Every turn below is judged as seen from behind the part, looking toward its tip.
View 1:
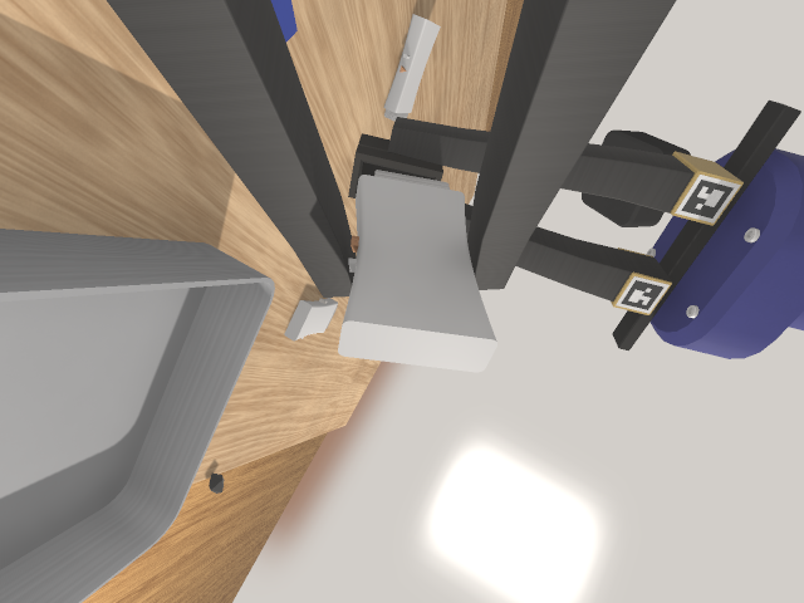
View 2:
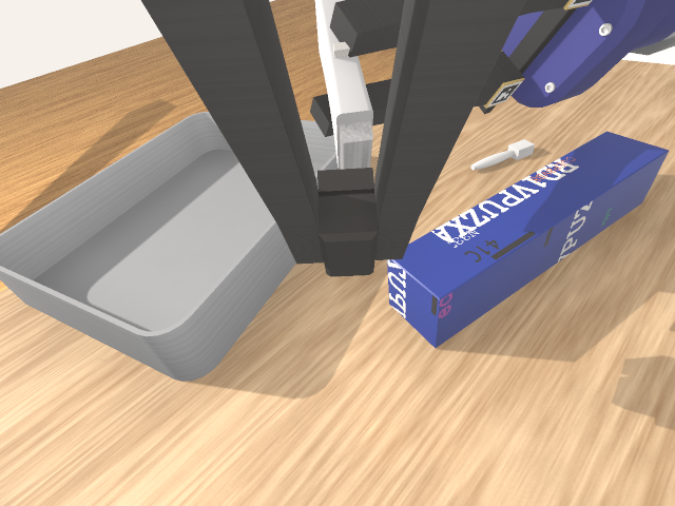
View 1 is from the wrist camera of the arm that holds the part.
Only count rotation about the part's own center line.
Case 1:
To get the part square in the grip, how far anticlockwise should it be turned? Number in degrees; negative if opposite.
15

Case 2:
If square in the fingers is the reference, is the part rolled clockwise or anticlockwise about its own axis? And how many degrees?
clockwise, 15°
